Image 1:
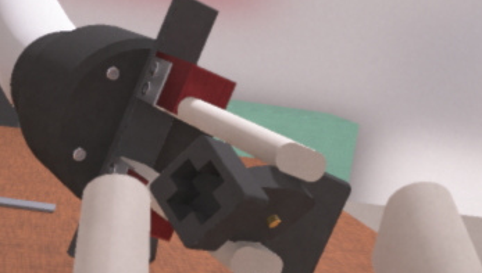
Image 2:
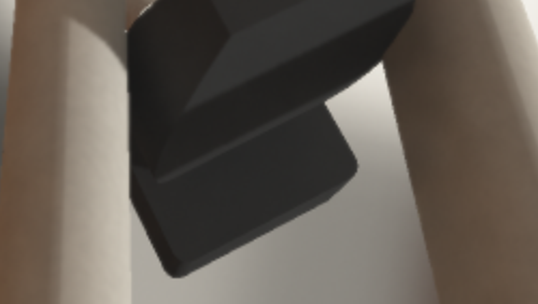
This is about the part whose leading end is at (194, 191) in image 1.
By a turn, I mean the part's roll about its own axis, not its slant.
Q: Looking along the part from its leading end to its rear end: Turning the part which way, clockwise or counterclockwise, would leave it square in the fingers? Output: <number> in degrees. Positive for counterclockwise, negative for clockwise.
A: 27
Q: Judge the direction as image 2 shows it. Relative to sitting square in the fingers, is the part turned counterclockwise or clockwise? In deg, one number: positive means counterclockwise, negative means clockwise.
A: 27
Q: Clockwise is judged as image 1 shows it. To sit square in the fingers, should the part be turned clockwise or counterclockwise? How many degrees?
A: Counterclockwise, 27°
